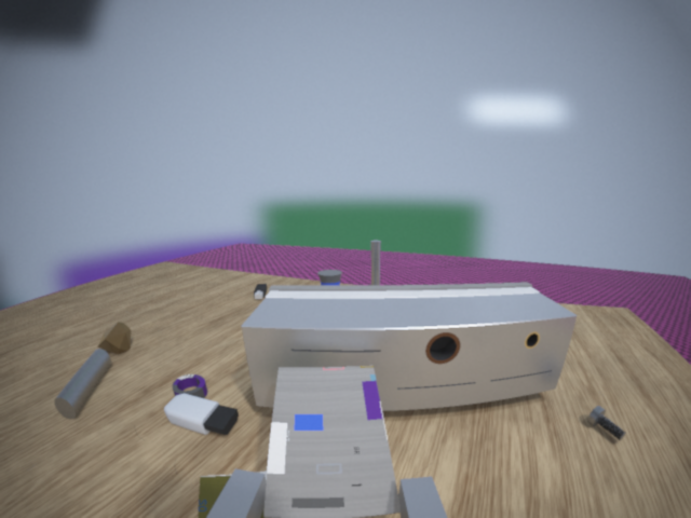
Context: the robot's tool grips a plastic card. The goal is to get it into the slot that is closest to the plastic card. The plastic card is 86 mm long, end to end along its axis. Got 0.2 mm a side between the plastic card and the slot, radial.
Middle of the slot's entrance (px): [335, 351]
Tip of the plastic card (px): [325, 367]
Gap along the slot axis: 13 mm
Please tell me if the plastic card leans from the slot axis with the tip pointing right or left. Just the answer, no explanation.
Left
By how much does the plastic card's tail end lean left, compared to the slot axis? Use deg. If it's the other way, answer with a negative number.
-8
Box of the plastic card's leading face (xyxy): [281, 365, 370, 368]
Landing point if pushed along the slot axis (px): [328, 356]
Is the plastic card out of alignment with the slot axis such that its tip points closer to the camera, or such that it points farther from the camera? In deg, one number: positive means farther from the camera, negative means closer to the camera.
-14
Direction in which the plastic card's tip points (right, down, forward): [-0.08, -0.46, 0.88]
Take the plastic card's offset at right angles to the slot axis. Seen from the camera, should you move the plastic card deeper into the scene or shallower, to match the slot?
Shallower
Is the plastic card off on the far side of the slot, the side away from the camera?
Yes
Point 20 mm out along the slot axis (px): [333, 369]
